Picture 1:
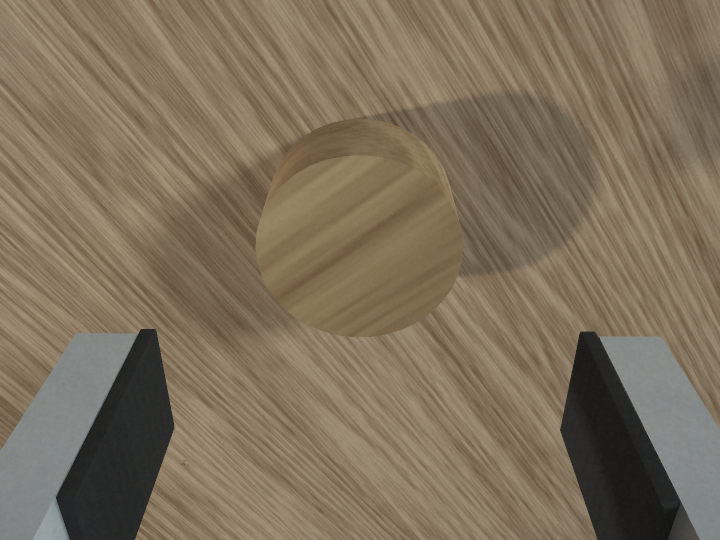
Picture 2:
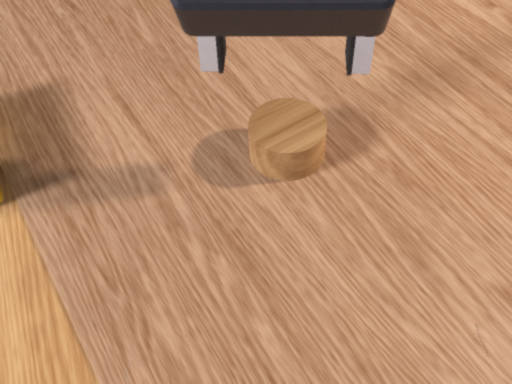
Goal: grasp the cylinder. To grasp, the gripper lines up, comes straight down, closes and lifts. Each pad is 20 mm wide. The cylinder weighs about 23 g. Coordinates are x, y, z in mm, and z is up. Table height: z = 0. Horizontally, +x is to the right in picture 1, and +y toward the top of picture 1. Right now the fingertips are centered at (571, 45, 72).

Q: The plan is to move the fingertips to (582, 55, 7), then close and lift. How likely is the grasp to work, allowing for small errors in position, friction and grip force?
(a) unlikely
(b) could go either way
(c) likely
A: a

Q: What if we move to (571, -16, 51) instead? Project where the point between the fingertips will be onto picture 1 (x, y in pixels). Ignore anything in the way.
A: (365, 530)

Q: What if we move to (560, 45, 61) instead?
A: (306, 338)

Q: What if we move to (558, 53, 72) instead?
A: (283, 342)
